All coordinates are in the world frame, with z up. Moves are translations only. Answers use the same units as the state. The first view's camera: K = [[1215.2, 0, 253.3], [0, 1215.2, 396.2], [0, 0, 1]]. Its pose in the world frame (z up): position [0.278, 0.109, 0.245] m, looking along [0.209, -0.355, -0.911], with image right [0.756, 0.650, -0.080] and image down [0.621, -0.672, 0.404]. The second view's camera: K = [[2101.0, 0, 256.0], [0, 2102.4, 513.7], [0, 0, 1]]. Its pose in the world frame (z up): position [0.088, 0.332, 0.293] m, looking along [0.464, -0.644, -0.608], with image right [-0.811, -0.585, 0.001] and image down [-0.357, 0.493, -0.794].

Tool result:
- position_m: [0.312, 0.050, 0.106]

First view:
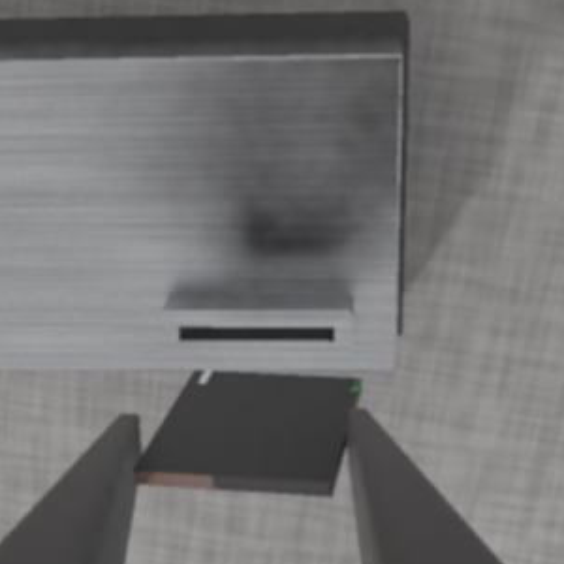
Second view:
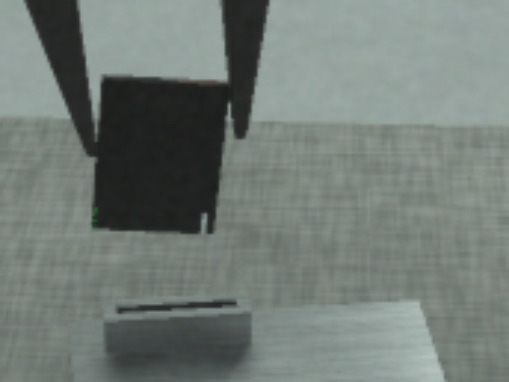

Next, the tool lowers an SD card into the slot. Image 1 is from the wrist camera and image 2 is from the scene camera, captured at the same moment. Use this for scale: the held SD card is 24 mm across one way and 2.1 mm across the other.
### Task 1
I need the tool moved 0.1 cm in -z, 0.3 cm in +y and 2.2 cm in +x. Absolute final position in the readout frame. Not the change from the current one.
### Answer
[0.334, 0.053, 0.105]
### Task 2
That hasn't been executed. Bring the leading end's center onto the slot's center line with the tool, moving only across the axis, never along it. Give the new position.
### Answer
[0.309, 0.047, 0.106]
